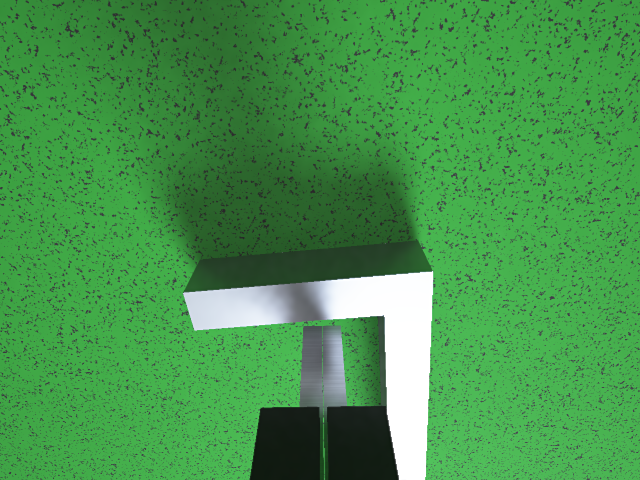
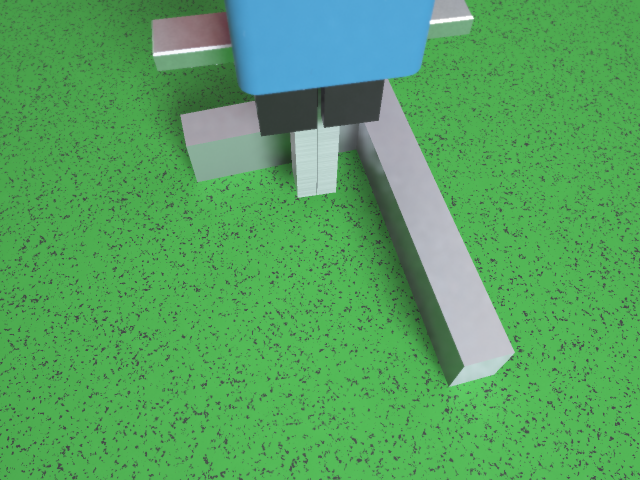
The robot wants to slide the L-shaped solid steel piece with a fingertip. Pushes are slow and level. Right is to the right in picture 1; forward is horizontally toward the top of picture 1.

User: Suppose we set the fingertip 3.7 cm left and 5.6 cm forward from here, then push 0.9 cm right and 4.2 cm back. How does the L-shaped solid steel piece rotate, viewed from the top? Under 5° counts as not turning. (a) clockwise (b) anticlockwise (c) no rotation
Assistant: b
